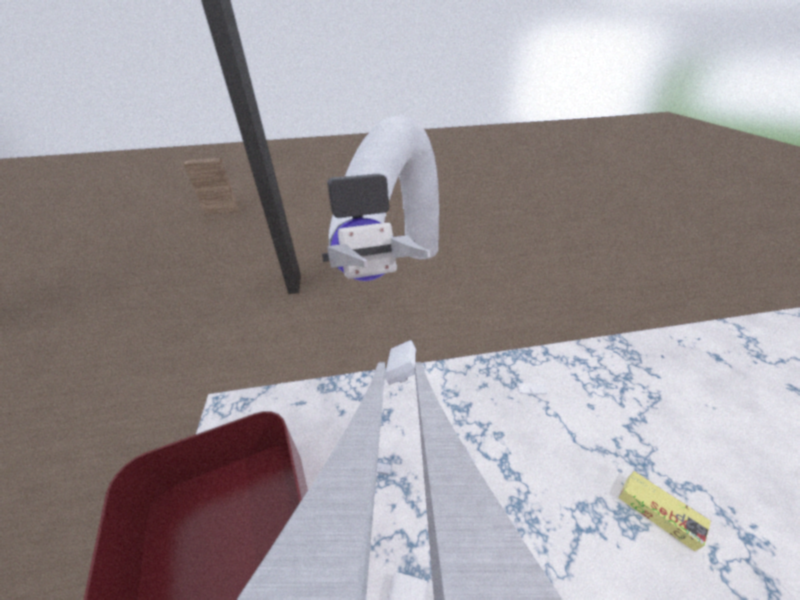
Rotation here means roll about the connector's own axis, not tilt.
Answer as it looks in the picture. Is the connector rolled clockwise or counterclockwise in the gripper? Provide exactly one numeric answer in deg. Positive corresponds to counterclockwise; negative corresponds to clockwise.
26

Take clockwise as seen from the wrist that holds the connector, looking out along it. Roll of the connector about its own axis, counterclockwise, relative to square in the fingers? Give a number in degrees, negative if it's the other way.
26

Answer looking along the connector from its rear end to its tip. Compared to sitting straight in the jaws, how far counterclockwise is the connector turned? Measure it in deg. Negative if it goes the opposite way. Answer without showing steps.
26
